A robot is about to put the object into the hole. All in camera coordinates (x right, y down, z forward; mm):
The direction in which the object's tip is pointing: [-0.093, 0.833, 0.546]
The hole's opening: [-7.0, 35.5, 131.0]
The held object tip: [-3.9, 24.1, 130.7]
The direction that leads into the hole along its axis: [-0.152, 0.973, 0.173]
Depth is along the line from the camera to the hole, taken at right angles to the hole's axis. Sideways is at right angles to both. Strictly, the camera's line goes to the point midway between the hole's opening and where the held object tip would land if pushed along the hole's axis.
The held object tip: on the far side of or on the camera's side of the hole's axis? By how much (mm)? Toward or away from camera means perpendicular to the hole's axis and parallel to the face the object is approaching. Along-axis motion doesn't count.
far side, 2 mm

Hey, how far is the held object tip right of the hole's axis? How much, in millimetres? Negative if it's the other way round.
1

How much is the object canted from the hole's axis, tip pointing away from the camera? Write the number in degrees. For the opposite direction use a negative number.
23

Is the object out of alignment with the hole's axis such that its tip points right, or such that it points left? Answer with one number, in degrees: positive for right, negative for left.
2
